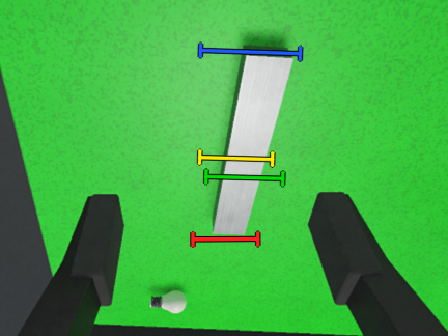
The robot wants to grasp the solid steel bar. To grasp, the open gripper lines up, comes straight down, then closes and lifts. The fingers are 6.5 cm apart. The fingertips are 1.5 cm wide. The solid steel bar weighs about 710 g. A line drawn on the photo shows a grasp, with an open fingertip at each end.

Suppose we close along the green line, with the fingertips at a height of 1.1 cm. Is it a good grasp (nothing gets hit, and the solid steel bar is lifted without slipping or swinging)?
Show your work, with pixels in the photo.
Open fingertips: [206, 176] and [282, 178]
Way in: clear.
The fingers overlap it by 0.6 cm from their tips.
Width at the pads: 2.9 cm
Once gripped, the pads press on it head-on.
Weight: about 710 g
Center of mass: [243, 156], 2.1 cm horizontally from the middle of where it's gripped
The pads can hold that.
Answer: Yes.
